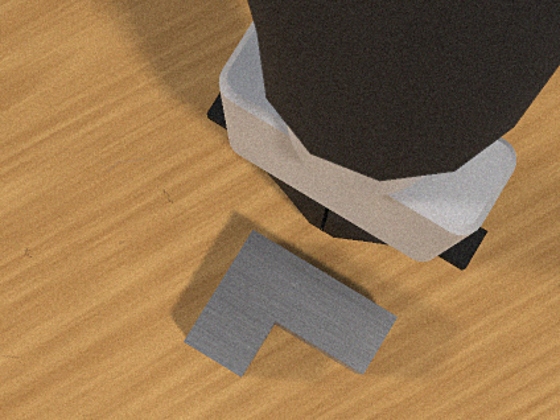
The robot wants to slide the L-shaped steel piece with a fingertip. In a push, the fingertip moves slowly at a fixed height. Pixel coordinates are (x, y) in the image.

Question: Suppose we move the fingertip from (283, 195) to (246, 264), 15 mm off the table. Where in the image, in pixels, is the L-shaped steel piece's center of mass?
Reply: (285, 312)

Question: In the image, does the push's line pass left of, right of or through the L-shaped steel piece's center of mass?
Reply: Left of it

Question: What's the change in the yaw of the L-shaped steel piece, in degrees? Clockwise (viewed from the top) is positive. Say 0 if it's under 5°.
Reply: -18
